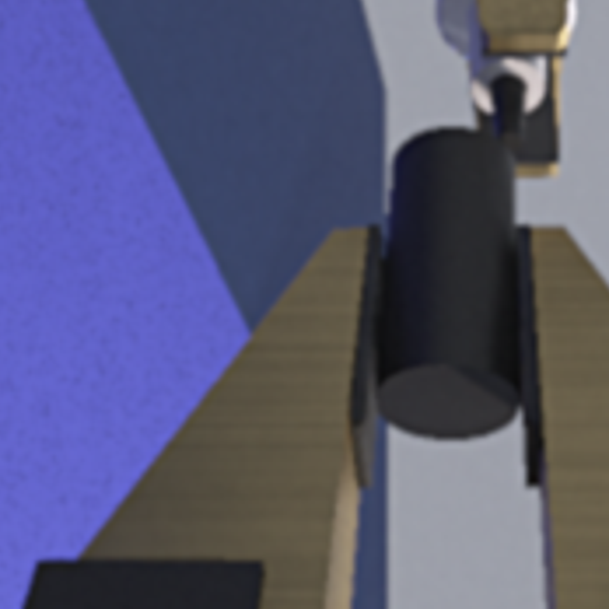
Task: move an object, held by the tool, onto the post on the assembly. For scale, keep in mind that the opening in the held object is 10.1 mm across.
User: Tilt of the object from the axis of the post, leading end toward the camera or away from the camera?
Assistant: Toward
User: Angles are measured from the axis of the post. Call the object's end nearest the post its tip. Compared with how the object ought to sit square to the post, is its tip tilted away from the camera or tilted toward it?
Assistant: Toward it
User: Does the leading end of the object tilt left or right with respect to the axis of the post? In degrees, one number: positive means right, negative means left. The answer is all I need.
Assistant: +1
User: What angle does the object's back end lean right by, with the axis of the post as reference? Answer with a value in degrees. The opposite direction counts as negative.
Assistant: -1
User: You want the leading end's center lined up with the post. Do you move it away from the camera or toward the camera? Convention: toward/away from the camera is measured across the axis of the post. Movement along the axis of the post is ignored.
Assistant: Toward
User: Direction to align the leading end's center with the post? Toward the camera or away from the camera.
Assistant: Toward
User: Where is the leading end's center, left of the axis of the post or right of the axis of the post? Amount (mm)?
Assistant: Left, 6 mm
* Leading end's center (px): (453, 167)
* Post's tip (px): (509, 142)
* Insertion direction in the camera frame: [0.02, -0.70, 0.71]
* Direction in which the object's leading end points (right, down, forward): [0.03, -0.75, 0.66]
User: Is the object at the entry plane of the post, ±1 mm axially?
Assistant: Yes
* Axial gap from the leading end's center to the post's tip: 1 mm
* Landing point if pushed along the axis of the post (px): (453, 163)
